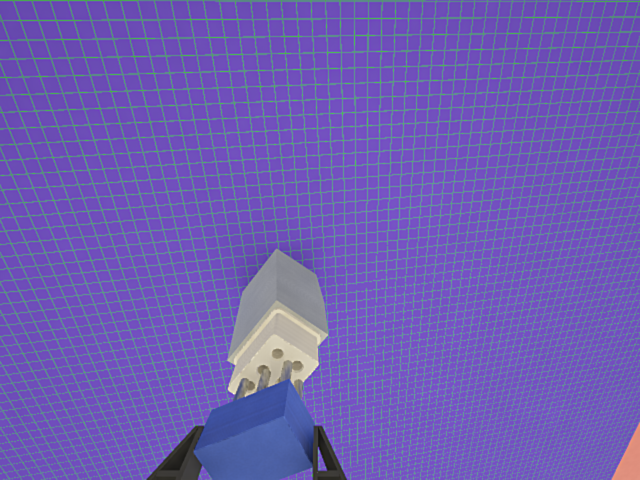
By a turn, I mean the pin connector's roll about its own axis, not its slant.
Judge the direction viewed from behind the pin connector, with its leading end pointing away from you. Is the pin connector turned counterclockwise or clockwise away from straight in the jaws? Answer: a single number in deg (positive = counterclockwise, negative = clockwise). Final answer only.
24.8
